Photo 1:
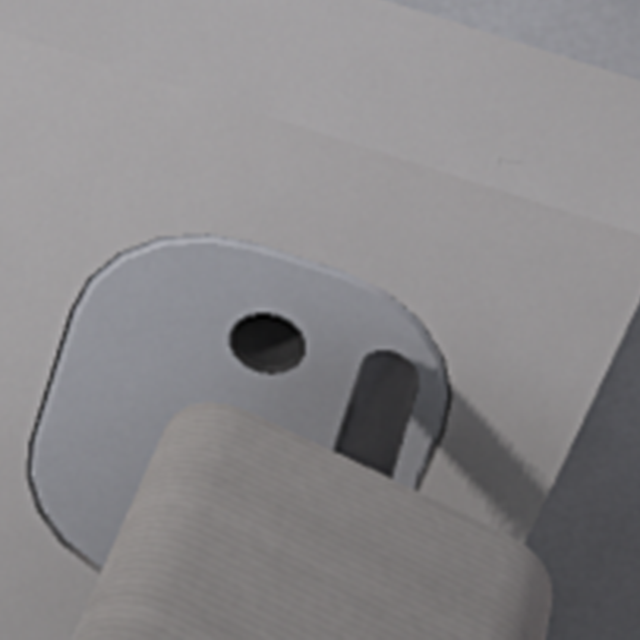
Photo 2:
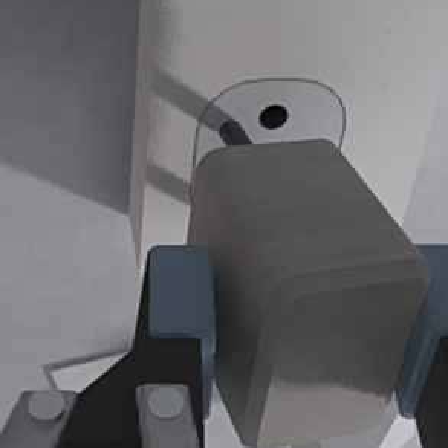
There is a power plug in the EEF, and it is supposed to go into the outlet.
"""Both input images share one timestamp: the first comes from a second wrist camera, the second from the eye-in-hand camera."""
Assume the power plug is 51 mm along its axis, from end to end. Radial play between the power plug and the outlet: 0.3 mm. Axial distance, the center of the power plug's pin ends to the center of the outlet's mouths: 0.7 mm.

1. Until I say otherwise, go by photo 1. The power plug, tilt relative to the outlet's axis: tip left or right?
Right
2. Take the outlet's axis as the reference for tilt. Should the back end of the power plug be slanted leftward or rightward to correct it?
It should be slanted rightward.
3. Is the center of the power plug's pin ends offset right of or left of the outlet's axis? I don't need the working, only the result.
Right
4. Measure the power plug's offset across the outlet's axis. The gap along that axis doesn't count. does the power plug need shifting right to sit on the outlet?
no
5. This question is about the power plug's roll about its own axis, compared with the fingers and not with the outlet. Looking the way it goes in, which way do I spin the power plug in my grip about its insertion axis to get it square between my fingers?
Counterclockwise
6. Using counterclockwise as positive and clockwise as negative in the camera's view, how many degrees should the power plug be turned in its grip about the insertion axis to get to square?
+5°
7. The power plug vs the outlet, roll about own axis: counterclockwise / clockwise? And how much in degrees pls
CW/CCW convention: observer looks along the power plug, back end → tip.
Clockwise, 2°
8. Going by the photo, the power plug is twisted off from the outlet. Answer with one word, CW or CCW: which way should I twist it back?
CCW
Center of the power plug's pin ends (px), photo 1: [349, 460]
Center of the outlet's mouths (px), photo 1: [232, 437]
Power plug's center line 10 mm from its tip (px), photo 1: [316, 564]
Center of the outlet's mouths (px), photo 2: [266, 159]
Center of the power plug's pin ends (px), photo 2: [222, 172]
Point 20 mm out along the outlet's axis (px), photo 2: [292, 227]
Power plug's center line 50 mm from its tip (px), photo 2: [334, 362]
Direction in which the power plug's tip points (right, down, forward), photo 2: [-0.32, -0.57, 0.76]
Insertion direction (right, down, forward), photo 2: [-0.17, -0.61, 0.78]
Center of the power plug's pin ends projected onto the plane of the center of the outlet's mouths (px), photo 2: [221, 169]
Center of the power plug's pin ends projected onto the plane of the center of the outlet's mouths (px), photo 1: [349, 452]
